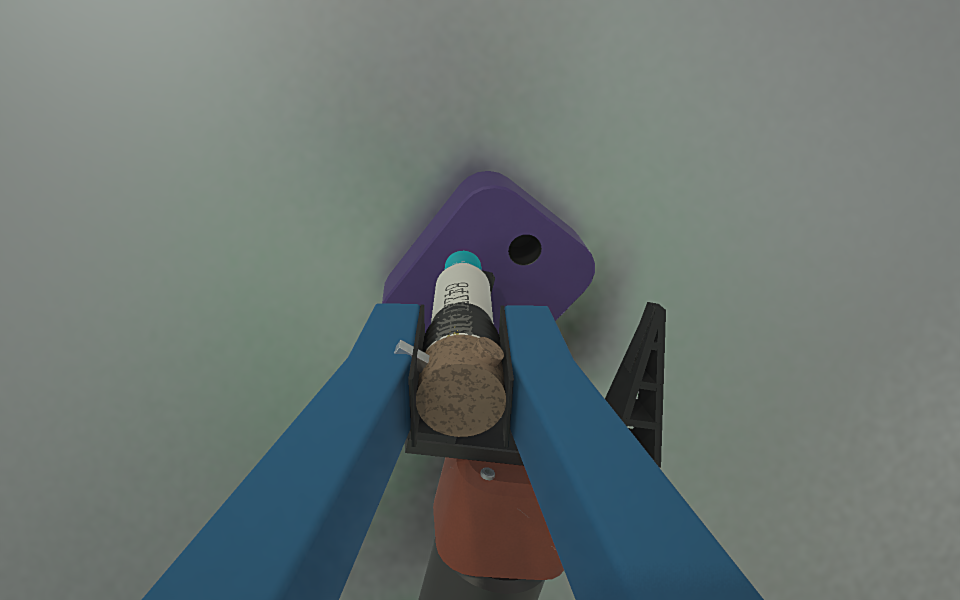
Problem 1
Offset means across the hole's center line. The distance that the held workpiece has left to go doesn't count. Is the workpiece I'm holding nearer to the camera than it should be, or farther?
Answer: It's nearer than it should be.
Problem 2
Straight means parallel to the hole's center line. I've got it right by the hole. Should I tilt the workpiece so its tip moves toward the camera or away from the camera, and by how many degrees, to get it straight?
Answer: Tip toward the camera, 4°
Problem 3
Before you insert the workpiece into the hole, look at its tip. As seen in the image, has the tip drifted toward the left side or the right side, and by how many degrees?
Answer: The right side, 3 degrees
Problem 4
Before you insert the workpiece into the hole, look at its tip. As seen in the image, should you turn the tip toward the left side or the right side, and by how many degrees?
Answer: The left side, 3 degrees
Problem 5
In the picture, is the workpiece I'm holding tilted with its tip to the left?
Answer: No
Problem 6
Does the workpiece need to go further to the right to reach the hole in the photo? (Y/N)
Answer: Y
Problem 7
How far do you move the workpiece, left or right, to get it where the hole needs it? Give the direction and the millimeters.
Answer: 20.0 mm right
